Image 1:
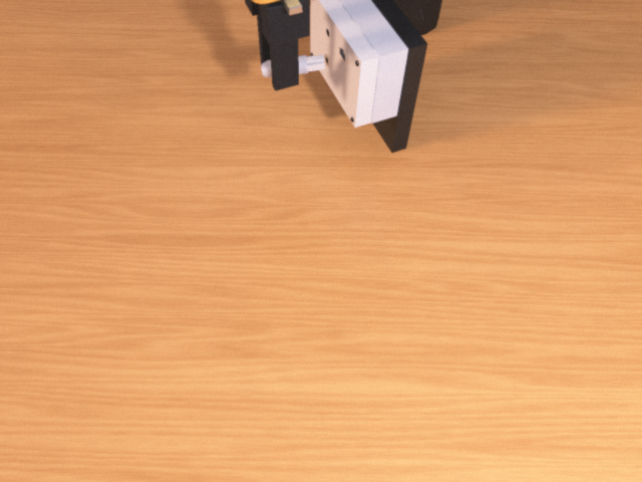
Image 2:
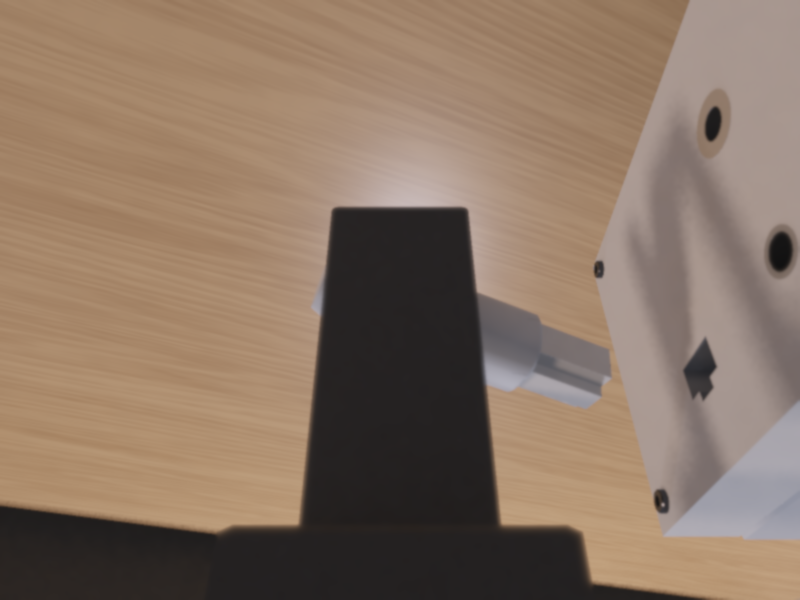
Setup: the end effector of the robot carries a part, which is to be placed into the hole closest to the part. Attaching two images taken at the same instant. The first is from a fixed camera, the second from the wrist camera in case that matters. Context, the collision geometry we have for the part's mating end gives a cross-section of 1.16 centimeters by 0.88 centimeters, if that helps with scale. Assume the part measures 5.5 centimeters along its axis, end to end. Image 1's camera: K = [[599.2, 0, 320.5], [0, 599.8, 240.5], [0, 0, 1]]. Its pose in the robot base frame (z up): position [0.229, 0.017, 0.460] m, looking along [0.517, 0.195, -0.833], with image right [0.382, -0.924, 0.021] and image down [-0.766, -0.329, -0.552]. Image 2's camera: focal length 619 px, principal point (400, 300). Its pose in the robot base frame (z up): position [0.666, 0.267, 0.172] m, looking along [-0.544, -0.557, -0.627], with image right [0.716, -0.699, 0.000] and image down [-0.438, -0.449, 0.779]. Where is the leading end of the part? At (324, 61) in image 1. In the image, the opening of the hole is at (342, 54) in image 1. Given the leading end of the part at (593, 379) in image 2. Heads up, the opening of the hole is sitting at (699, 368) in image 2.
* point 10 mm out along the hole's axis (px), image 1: (331, 57)
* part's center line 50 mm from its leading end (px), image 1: (268, 69)
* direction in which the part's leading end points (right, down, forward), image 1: [0.99, -0.11, -0.09]
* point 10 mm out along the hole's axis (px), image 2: (645, 368)
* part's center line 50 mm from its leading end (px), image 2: (347, 289)
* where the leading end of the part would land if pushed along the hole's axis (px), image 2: (692, 379)
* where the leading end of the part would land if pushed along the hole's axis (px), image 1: (343, 56)
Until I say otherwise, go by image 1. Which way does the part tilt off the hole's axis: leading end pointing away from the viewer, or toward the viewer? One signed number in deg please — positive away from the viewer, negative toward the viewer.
-21.5
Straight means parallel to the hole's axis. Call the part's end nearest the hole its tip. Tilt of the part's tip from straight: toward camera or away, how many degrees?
Toward, 21.5°
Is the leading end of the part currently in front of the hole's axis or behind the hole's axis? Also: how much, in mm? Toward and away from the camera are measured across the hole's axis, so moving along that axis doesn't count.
in front, 3 mm
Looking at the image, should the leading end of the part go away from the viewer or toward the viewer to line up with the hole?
away
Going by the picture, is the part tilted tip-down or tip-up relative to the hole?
tip-down
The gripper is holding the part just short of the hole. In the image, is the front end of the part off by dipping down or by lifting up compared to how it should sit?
down
